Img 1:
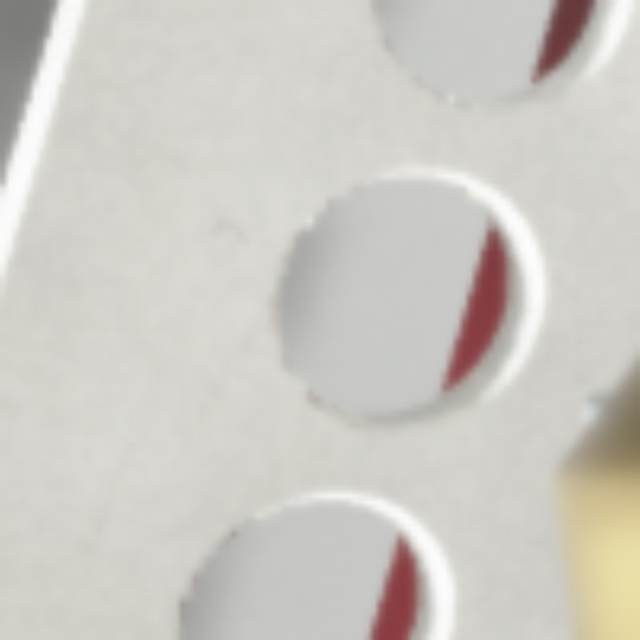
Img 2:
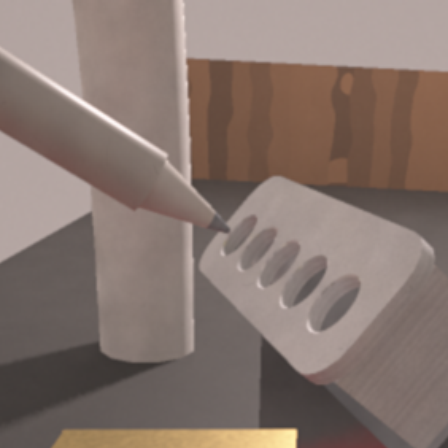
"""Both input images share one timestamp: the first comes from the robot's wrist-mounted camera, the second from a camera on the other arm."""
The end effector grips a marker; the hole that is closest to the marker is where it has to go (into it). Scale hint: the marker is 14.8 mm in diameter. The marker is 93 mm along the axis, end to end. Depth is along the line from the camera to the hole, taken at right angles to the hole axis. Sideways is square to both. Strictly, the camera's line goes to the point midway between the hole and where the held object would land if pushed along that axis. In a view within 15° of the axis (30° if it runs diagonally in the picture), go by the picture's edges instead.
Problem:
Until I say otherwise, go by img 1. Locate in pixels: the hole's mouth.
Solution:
(411, 301)
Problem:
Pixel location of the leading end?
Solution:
(594, 407)
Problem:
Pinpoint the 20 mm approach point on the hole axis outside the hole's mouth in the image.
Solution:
(544, 360)
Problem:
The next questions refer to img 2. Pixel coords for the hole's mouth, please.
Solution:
(303, 281)
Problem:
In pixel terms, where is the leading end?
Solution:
(229, 231)
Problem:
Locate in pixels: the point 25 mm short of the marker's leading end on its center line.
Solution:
(135, 173)
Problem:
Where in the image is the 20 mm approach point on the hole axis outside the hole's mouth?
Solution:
(244, 229)
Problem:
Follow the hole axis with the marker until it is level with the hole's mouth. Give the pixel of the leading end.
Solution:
(293, 287)
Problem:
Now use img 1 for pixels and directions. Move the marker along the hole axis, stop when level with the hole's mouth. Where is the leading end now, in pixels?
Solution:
(444, 339)
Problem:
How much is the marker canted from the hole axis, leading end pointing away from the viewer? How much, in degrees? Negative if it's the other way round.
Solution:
-10
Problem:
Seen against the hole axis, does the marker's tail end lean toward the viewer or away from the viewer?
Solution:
Away
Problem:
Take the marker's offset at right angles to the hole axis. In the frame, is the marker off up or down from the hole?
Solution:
down
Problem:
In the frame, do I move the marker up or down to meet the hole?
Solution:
up
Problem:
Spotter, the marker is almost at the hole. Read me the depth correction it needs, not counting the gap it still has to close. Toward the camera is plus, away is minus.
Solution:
+3 mm
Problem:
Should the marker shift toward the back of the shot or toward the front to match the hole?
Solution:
Toward the front
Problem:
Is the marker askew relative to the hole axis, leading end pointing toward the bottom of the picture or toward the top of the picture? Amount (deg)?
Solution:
3° up
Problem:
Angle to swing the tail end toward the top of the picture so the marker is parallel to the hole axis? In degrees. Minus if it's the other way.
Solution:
3
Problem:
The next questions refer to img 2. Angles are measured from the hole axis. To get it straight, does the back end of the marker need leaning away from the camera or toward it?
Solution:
Toward the camera
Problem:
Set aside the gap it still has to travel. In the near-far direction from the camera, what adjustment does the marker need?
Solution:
Move it nearer the camera.
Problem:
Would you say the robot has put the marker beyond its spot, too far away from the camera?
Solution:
Yes
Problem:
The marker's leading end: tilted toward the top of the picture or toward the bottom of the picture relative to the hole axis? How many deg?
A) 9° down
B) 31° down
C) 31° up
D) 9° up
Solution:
D
